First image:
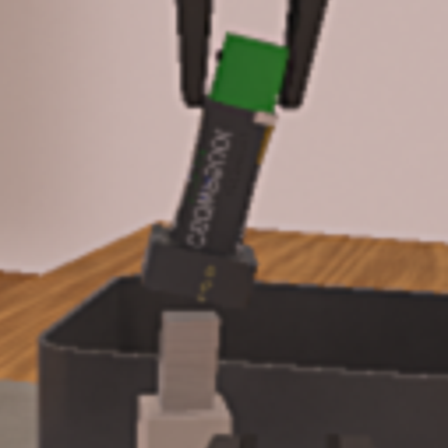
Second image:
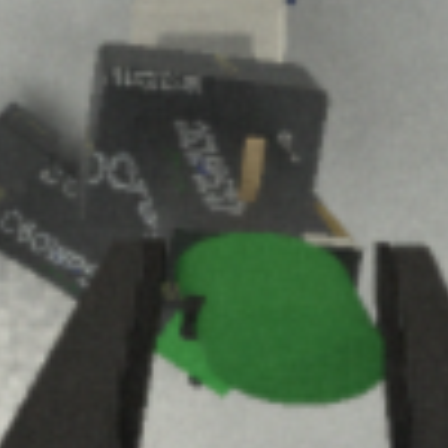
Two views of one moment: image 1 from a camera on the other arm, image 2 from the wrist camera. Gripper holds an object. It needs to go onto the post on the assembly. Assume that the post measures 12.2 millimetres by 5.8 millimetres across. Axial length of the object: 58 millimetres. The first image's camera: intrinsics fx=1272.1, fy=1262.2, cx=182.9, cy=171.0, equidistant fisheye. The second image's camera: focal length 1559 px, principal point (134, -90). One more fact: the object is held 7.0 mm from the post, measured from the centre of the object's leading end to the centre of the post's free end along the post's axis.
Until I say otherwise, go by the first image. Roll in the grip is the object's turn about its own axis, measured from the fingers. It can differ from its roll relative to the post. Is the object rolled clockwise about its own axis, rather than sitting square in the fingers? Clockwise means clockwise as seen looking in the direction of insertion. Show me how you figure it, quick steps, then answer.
Across its leading end, its midline runs from (141, 276) to (243, 299)
Square in the fingers, that would run from (141, 278) to (242, 296)
So it's rolled about 9° clockwise
Answer: Yes
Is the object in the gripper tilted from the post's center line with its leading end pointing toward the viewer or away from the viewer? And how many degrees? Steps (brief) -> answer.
If it were straight, the object would be seen about 70° from end-on
It's seen about 74° from end-on
Its tail end leans 74 - 70 = 4° away from the viewer, so its leading end points toward the viewer
Answer: 4° toward
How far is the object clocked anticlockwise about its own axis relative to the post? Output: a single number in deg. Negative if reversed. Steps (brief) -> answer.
Across its leading end, its midline runs from (141, 276) to (243, 299)
Matched to the post, that would run from (141, 278) to (242, 296)
So it's rolled about 10° clockwise
Answer: -10
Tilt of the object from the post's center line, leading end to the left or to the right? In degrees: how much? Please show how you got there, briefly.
Leading end at (192, 287)
50 mm back along its center line: (248, 76)
If it were straight, that would be at (206, 71)
The difference has a component of 42.8 px to the right
At about 4.6 px/mm, that's 42.8 / 4.6 = 9.3 mm
Its tail end leans asin(9.3 / 50) = 11° that way, so its leading end points to the left
Answer: 11° left
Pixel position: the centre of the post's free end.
(190, 316)
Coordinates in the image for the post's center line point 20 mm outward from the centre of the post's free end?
(196, 233)
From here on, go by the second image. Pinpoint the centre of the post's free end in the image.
(197, 108)
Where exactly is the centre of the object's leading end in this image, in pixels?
(193, 128)
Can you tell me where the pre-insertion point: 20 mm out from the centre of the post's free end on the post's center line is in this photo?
(185, 168)
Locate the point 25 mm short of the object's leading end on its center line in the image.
(228, 204)
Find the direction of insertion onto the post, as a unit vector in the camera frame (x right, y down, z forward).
[0.10, -0.18, 0.98]
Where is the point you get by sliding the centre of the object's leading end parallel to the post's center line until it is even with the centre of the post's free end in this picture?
(196, 108)
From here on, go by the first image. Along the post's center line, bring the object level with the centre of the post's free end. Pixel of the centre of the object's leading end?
(190, 316)
